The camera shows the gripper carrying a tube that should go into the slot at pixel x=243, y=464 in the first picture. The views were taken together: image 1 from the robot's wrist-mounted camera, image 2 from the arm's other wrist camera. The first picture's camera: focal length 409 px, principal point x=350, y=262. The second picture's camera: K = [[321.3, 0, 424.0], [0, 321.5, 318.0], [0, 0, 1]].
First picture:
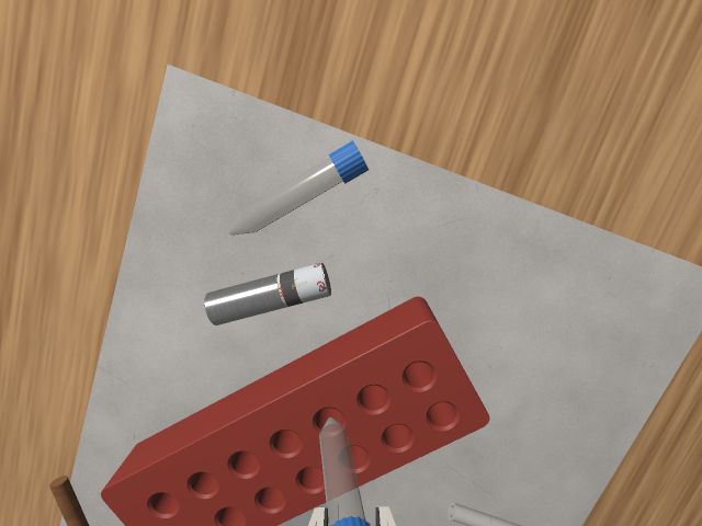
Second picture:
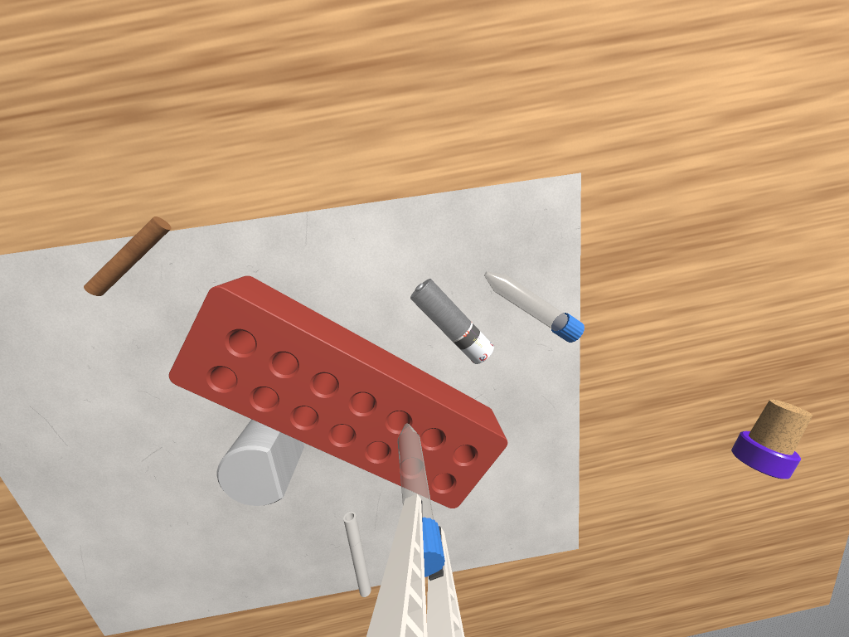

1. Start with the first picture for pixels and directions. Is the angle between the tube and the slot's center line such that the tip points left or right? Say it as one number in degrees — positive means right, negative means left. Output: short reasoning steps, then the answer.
Tip at x=330, y=420
30 mm back along its center line: x=340, y=479
If it were straight, that would be at x=327, y=480
The difference has a component of 13.0 px right
At about 3.21 px/mm, that's 13.0 / 3.21 = 4.0 mm
Its back end leans asin(4.0 / 30) = 8° that way, so its tip points left
=> -8
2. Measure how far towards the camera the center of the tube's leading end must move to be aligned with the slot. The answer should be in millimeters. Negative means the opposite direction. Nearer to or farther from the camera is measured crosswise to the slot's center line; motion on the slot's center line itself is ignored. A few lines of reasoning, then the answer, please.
The first picture: tip at x=330, y=420, slot at x=243, y=464
The second picture: tip at x=407, y=425, slot at x=324, y=385
Let g be the gap along the axis, d the offset away from the first picture's camera, and s the offset to the right in the first picture
s ≈ 29.5 mm
In the first picture it looks -22.4 mm out along the axis: 0.67 g + 0.74 d - 0.09 s = -22.4
In the second picture it looks 42.7 mm across the axis (right is positive): -0.75 d + 0.66 s = 42.7
Solving: g = 4.7 mm, d = -31.0 mm
=> -31.0
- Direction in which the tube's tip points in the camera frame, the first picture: [-0.14, -0.25, 0.96]
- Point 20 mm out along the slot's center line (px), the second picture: x=313, y=409
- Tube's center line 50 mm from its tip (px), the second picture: x=420, y=530
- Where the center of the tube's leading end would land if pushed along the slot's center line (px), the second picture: x=406, y=420
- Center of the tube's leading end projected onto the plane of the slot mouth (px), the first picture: x=331, y=413
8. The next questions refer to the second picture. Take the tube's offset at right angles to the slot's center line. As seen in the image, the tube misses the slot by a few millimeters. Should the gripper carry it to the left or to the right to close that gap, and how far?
To the left, 40.9 mm
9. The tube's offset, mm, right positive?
40.9 mm
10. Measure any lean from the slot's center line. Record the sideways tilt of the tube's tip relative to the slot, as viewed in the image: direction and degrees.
Left, 5°
